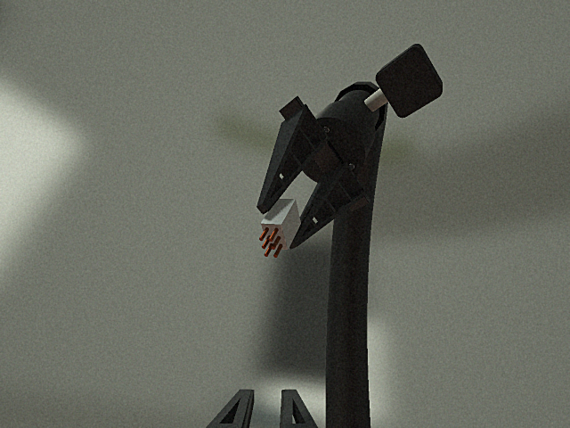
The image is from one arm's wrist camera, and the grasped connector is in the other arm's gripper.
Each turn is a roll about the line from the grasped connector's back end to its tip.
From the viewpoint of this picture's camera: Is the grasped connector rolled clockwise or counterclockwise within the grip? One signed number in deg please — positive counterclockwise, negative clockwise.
-29
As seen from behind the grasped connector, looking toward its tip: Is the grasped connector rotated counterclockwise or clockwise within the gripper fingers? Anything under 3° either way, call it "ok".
Counterclockwise
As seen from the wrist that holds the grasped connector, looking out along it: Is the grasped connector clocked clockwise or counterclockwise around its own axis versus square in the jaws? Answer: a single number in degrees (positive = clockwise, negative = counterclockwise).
-29
